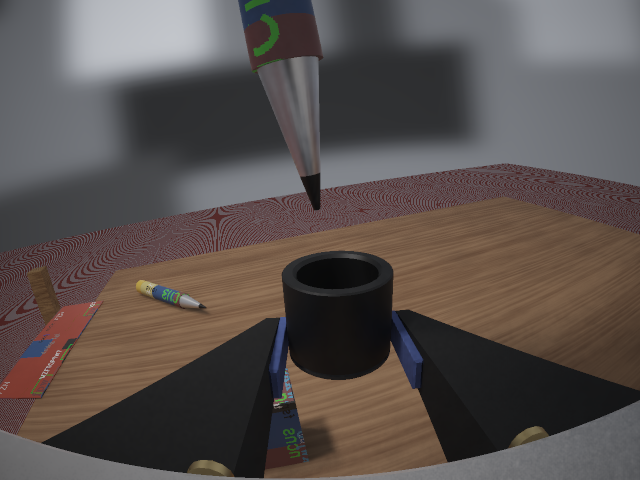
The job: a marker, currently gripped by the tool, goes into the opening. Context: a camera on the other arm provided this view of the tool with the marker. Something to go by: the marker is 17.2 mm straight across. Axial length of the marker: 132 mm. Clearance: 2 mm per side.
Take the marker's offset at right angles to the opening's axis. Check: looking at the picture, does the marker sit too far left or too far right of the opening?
Too far left

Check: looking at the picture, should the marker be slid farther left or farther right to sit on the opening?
Farther right

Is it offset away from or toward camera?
Away

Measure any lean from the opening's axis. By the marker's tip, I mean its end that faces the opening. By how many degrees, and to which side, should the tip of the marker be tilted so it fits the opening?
8° to the left

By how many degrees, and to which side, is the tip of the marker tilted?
8° to the right
